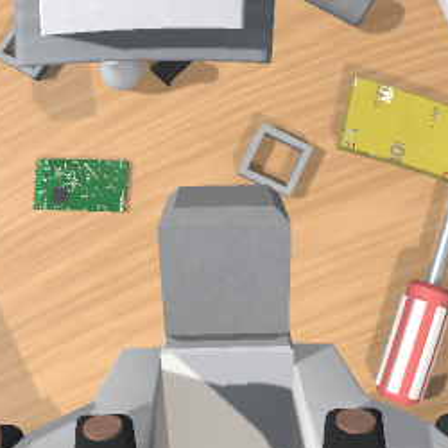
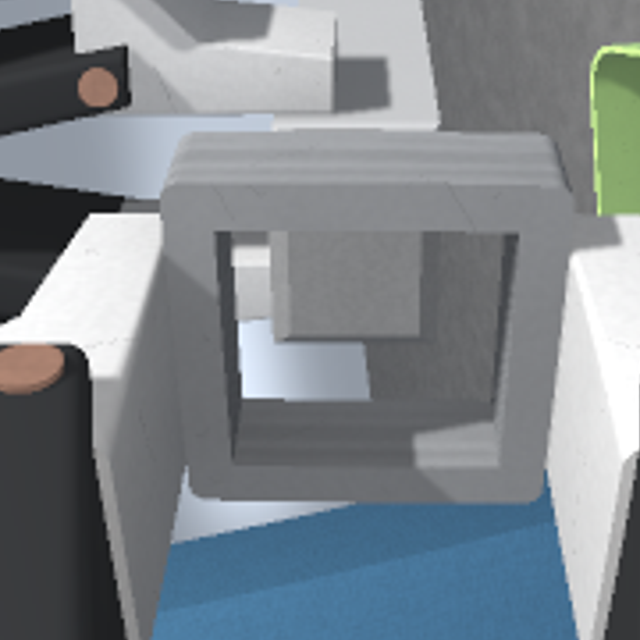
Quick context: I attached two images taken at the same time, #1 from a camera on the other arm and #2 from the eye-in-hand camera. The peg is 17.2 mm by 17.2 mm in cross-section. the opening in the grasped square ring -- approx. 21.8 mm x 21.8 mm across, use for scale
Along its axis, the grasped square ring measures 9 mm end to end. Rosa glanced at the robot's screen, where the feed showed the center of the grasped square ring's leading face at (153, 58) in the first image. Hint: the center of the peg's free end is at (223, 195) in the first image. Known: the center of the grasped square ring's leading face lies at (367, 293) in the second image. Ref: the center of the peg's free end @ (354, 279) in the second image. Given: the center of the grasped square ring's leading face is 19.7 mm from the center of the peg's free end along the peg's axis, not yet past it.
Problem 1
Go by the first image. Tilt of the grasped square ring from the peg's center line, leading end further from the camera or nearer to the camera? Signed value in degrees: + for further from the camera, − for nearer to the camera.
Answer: 1
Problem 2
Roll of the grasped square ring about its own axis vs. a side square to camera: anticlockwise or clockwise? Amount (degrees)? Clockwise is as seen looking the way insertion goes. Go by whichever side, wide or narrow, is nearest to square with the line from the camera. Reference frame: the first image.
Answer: 6° clockwise
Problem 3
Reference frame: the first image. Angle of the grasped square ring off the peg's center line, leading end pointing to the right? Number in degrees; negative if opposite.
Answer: -3
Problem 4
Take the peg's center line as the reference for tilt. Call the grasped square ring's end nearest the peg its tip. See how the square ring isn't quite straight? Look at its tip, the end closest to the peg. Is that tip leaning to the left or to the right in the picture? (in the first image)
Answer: Left
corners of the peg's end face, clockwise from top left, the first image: (179, 186), (267, 184), (274, 205), (172, 208)
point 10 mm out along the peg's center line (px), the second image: (353, 329)
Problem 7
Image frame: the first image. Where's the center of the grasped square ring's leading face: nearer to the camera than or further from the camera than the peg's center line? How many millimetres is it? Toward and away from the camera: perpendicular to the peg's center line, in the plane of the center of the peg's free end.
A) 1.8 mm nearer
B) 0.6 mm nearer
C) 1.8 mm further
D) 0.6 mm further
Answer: C
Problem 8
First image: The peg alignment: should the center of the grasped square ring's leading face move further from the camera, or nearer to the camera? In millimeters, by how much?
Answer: 1.8 mm nearer
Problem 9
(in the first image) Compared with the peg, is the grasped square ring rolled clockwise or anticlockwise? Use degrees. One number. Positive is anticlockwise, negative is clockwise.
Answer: 0
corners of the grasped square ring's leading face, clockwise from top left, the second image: (176, 130), (559, 133), (530, 435), (203, 432)
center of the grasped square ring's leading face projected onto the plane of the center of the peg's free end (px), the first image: (160, 195)
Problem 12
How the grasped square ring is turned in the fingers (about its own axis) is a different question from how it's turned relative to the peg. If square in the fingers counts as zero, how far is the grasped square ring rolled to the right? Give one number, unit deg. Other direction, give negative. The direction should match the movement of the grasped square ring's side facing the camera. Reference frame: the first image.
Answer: 0
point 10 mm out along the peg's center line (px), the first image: (222, 125)
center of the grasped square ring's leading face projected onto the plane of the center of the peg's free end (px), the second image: (367, 197)
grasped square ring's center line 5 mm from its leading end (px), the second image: (366, 326)
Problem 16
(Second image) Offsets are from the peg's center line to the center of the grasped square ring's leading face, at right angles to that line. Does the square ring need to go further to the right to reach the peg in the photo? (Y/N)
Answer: N
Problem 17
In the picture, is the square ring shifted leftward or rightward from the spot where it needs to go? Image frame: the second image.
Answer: It's shifted rightward.
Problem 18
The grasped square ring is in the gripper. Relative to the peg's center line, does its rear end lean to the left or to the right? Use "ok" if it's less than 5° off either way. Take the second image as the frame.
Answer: ok
